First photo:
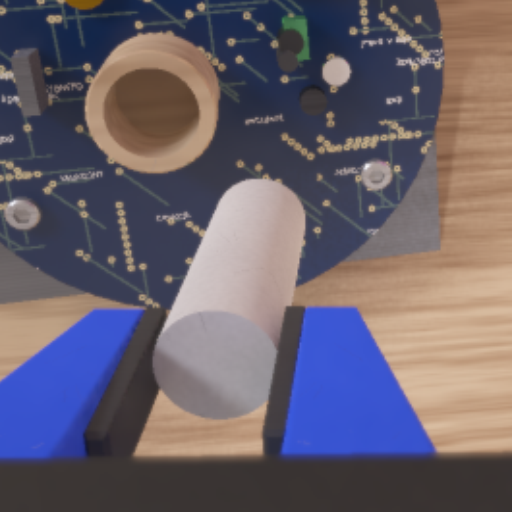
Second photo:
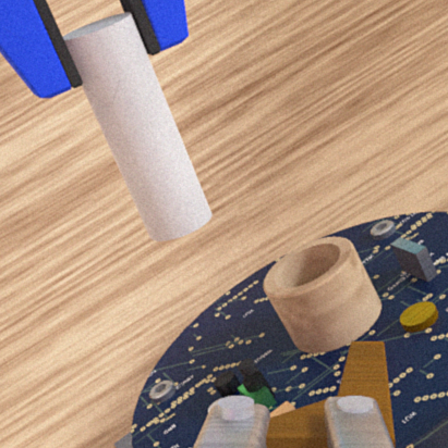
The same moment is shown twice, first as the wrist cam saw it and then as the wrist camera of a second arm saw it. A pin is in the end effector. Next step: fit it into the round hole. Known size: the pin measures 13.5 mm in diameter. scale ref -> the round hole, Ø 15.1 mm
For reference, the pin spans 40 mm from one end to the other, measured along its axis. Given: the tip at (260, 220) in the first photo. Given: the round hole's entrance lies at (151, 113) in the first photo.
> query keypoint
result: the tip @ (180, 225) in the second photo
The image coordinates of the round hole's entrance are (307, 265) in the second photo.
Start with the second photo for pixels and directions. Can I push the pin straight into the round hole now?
No. Swing the pin's tail end 7.9° left, pivoting on its tip. Shift the pin 18.5 mm right and 9.2 mm towards the camera. Then slide it straight in.
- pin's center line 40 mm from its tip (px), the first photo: (217, 364)
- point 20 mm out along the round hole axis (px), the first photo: (138, 152)
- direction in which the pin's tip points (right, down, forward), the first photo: [-0.02, -0.35, 0.94]
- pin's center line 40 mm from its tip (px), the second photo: (96, 28)
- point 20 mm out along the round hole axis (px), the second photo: (263, 182)
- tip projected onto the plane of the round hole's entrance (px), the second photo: (221, 292)
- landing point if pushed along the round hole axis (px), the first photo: (258, 181)
